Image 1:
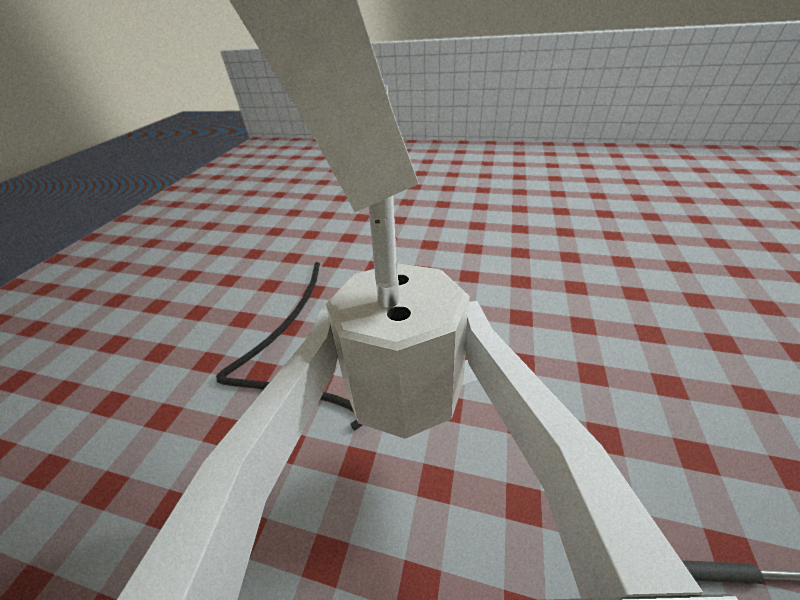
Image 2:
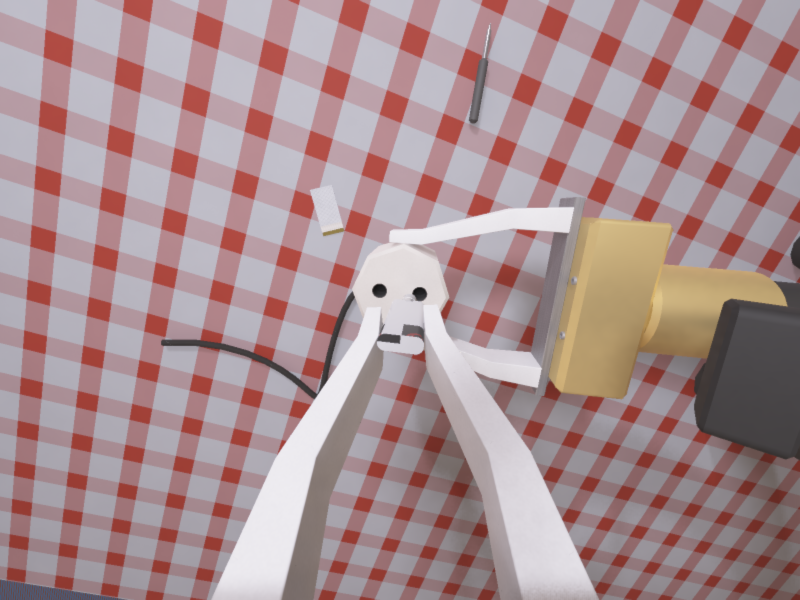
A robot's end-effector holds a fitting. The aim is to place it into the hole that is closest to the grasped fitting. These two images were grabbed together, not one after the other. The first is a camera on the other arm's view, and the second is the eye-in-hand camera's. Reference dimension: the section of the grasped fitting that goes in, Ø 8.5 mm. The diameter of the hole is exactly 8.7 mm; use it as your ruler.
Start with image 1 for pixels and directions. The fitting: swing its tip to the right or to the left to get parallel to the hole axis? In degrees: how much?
1° right
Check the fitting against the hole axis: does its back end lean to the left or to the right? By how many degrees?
1° right
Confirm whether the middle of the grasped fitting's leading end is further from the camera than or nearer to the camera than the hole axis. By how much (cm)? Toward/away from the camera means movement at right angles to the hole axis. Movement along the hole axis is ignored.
0.6 cm further
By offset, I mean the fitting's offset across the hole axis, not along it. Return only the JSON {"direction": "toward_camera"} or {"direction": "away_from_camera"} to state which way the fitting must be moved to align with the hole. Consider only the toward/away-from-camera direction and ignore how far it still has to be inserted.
{"direction": "toward_camera"}
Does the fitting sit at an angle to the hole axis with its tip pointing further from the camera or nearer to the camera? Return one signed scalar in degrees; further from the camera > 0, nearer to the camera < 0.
-1
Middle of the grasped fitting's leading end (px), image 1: [388, 301]
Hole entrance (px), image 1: [398, 313]
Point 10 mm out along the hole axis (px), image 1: [397, 291]
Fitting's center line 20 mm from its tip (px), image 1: [385, 256]
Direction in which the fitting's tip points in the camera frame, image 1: [0.04, 0.83, 0.56]
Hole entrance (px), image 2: [419, 294]
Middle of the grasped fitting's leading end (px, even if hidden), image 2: [409, 300]
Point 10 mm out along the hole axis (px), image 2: [419, 298]
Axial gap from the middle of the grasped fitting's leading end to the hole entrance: 0.2 cm
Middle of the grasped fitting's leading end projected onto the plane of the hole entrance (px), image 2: [409, 299]
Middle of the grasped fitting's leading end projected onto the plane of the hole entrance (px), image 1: [388, 305]
